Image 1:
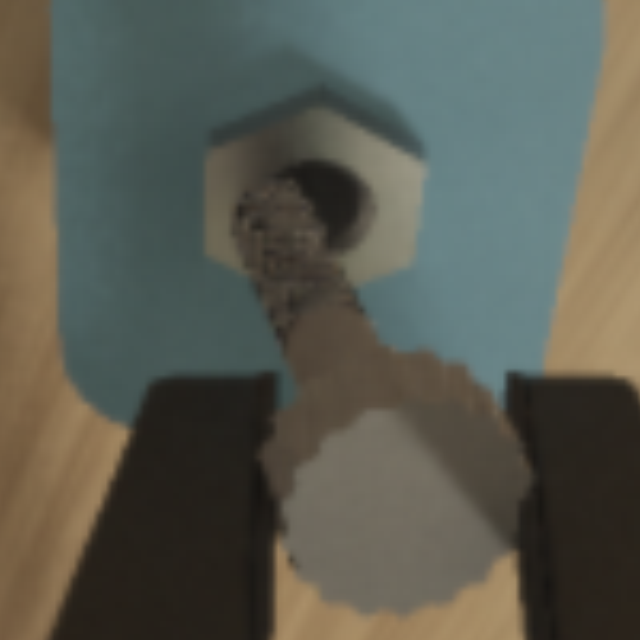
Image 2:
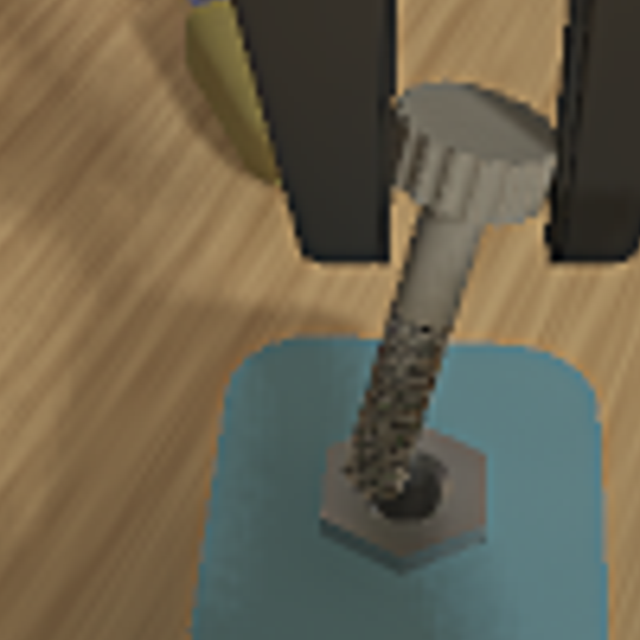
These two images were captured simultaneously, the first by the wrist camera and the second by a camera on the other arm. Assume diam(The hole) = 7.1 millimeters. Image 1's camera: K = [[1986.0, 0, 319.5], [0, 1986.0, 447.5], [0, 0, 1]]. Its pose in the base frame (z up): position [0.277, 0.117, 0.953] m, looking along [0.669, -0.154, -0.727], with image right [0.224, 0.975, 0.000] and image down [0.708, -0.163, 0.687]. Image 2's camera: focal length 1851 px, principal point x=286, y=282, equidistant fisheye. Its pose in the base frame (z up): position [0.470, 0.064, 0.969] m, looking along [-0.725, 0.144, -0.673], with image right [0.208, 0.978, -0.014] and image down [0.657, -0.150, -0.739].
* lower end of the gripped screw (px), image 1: x=269, y=216
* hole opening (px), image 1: x=312, y=209
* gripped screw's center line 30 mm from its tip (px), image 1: x=373, y=437
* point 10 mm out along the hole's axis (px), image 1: x=311, y=299
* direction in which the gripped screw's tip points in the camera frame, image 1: [-0.22, -0.52, 0.82]
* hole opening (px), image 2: x=405, y=485
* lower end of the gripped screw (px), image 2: x=373, y=477
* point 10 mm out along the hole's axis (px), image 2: x=408, y=411
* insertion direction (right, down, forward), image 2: [0.01, 0.74, 0.67]
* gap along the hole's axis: 1 mm
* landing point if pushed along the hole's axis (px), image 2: x=372, y=484
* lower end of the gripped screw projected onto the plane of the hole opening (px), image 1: x=269, y=208
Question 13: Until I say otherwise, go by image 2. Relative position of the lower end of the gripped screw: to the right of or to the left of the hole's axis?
left
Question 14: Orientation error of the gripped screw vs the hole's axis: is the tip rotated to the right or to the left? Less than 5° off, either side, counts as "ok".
left
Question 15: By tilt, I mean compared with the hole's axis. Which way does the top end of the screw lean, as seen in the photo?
Right
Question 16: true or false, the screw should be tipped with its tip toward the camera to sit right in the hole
false
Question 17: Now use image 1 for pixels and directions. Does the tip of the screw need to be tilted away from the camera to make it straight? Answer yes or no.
no
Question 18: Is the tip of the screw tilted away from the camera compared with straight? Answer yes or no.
yes
